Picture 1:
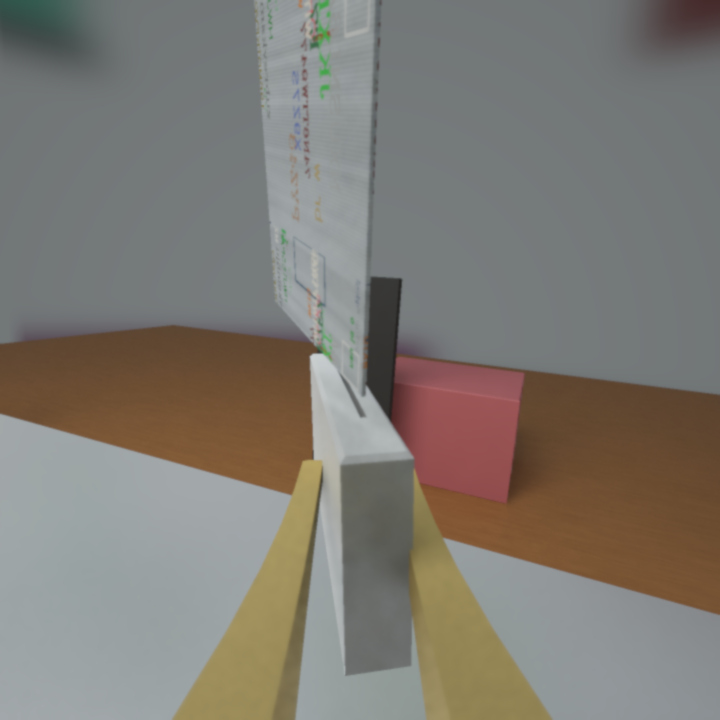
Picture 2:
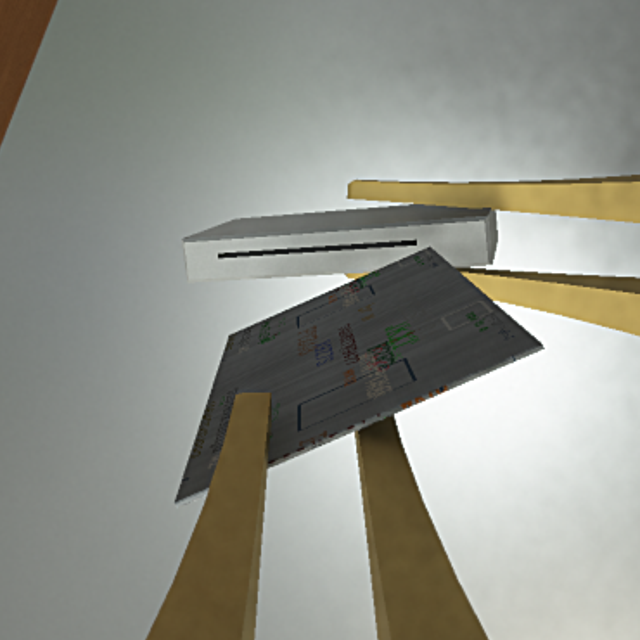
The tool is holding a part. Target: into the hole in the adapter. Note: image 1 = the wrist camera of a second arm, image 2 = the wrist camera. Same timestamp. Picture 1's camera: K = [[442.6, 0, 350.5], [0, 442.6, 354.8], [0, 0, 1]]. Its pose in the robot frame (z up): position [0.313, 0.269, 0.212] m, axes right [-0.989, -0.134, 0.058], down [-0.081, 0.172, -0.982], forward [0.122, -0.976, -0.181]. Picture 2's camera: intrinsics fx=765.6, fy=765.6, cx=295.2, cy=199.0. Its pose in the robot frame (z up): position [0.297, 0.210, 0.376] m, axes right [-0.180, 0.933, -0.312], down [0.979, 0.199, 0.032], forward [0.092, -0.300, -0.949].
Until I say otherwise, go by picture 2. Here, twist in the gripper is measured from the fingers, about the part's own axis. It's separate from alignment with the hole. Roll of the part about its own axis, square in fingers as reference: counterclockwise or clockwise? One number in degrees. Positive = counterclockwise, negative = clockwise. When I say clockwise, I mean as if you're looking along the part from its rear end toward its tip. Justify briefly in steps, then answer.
Across its tip, its midline runs from (234, 334) to (425, 250)
Square in the fingers, that would run from (225, 294) to (433, 290)
So it's rolled about 23° counterclockwise
Final answer: 23

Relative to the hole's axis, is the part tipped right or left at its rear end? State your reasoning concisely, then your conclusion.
Tip at (329, 292)
50 mm back along its center line: (341, 350)
If it were straight, that would be at (263, 353)
The difference has a component of 75.2 px right
At about 5.3 px/mm, that's 75.2 / 5.3 = 14.2 mm
Its rear end leans asin(14.2 / 50) = 16° that way, so its tip points left
Final answer: right

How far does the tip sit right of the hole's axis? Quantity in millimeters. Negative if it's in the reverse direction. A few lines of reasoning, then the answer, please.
Tip at (329, 292), hole at (313, 249)
Gap along the axis ≈ 12.9 mm
Pushed straight in, it lands at (341, 281)
Its miss has a component of 28.3 px right
Scale that way ≈ 3.7 px/mm
Offset = 28.3 / 3.7 = 7.6 mm
Final answer: 7.6

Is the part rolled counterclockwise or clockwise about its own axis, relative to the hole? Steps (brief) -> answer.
Across its tip, its midline runs from (234, 334) to (425, 250)
Matched to the hole, that would run from (226, 304) to (433, 280)
So it's rolled about 18° counterclockwise
Final answer: counterclockwise

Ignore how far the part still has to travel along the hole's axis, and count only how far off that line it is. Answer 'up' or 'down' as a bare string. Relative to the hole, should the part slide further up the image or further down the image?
up

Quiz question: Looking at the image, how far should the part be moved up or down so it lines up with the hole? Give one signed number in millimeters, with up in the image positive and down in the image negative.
+8.1 mm

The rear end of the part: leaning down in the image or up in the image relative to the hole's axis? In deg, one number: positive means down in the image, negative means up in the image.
-1

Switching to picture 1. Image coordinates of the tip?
(311, 339)

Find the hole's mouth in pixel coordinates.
(345, 381)

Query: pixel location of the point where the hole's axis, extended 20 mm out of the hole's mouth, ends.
(344, 306)

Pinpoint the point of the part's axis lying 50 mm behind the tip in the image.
(304, 99)

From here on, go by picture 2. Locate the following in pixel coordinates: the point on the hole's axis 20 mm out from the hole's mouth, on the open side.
(291, 263)

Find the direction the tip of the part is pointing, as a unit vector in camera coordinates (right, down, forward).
[0.00, -0.09, 1.00]

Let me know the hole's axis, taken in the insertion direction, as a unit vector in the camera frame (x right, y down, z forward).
[0.28, -0.11, 0.95]

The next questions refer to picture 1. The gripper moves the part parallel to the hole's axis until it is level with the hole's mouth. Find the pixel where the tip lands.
(313, 391)

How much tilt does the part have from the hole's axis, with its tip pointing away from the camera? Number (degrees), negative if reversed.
17

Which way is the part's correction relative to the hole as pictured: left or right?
Right
